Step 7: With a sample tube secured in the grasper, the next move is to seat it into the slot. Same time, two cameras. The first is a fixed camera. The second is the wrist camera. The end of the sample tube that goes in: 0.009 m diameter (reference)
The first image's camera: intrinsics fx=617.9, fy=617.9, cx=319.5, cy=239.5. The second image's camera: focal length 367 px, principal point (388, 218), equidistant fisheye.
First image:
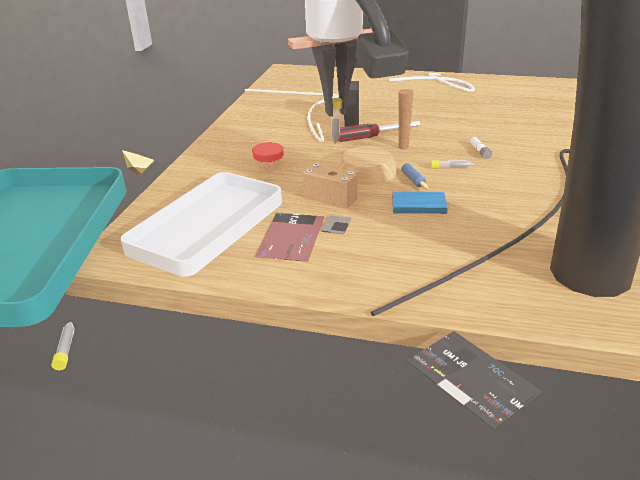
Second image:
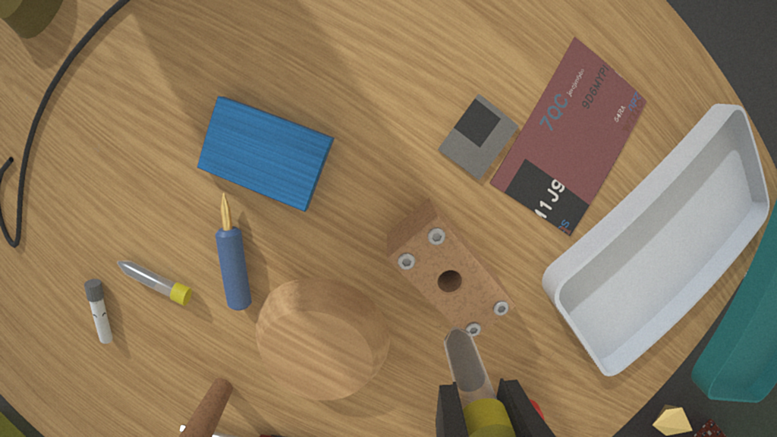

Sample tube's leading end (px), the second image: (454, 329)
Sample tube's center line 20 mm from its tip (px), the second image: (465, 362)

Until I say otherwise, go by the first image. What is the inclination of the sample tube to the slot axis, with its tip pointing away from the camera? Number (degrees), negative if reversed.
5

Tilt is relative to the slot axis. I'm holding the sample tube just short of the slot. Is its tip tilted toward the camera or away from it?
Away from the camera.
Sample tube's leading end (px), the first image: (335, 143)
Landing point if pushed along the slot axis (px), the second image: (440, 282)
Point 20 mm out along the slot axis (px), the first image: (332, 156)
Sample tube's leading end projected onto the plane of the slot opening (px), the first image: (335, 172)

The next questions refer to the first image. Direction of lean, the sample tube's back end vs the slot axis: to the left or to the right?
Right
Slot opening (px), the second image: (450, 282)

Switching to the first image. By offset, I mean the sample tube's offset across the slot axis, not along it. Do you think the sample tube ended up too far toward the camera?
No
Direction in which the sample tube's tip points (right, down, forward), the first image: [-0.01, 0.79, 0.61]
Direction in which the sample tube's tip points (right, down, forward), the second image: [0.01, -0.19, 0.98]
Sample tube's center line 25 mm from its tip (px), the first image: (335, 122)
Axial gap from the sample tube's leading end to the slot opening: 35 mm
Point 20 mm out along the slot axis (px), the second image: (458, 306)
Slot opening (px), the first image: (332, 173)
